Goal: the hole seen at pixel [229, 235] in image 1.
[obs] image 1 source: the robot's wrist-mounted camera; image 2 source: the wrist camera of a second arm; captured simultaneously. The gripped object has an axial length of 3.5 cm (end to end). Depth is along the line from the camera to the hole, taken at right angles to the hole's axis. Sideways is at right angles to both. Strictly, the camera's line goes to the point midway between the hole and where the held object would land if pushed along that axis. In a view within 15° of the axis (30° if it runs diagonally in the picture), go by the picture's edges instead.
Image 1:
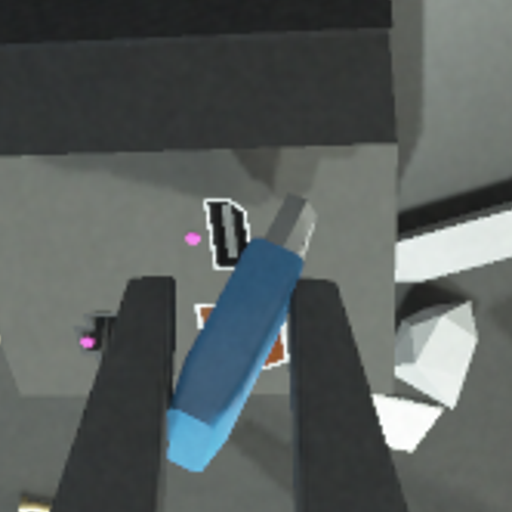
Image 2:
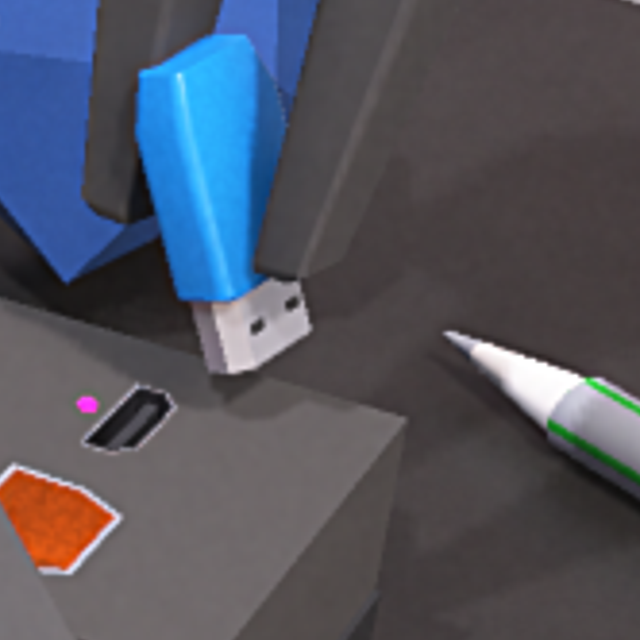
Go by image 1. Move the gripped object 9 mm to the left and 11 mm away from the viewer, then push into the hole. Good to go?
Not yet. Swing the gripped object's rear end 21° to the right, pivoting on its leading end. Twist it 15° anticlockwise, as seen from its rear end. Then make that move, and push it straight in.
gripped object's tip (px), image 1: (295, 230)
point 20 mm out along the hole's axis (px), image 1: (221, 348)
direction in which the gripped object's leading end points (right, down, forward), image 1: [0.41, -0.68, 0.60]
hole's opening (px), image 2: (133, 421)
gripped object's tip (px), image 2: (266, 349)
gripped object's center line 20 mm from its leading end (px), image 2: (224, 181)
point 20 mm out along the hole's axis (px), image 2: (153, 263)
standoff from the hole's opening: 8 mm
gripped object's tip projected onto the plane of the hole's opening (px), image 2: (256, 410)
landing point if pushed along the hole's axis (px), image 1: (295, 186)
